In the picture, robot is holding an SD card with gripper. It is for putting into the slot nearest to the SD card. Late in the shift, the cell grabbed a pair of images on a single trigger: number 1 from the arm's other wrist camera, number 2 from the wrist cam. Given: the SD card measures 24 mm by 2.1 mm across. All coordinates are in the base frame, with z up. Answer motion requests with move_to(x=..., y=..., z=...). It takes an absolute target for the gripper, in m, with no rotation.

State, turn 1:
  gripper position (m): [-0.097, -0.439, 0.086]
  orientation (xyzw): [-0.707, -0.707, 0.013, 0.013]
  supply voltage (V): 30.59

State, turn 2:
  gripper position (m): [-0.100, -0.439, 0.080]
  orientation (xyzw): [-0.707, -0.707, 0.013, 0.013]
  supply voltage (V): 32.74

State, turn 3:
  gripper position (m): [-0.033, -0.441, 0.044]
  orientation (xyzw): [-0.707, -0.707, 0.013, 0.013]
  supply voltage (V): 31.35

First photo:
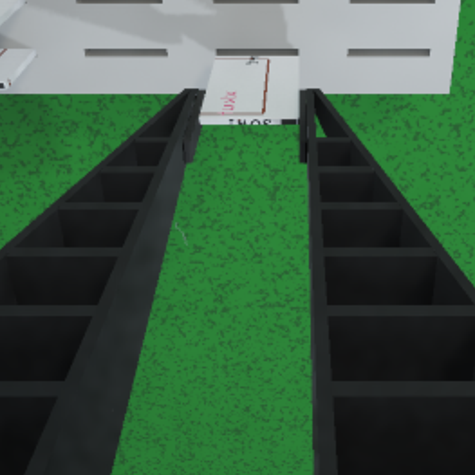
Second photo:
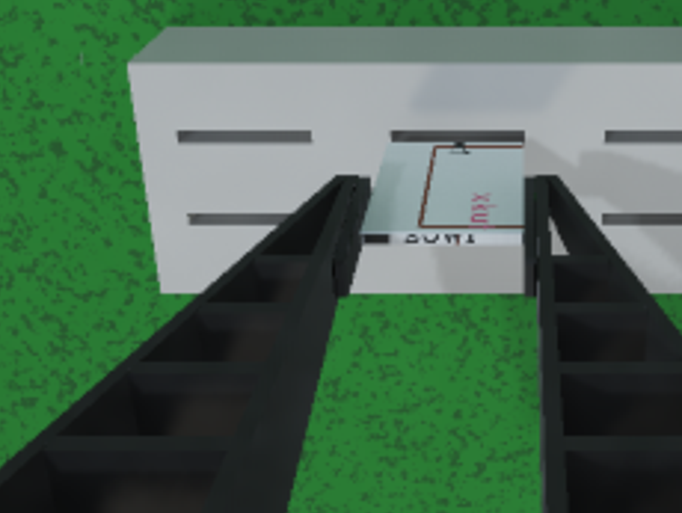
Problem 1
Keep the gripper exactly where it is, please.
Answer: move_to(x=-0.033, y=-0.441, z=0.044)
